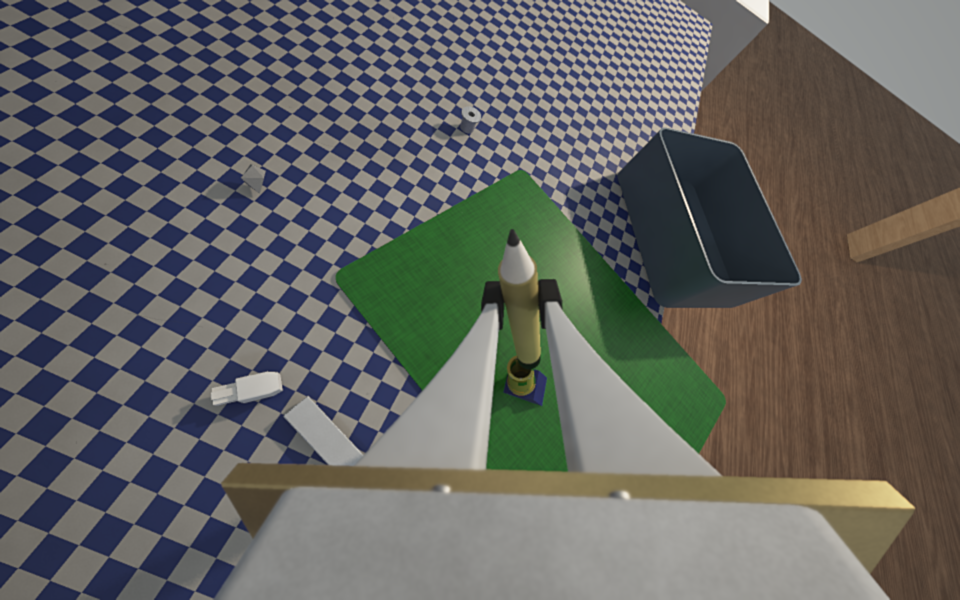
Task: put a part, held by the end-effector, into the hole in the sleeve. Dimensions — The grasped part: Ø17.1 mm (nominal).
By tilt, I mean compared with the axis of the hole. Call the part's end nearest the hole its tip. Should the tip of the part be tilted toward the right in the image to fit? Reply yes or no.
no
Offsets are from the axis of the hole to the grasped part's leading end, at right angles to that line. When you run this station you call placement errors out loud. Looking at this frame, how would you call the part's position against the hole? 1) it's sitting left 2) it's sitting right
2
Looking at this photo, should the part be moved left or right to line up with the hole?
It should be moved left.
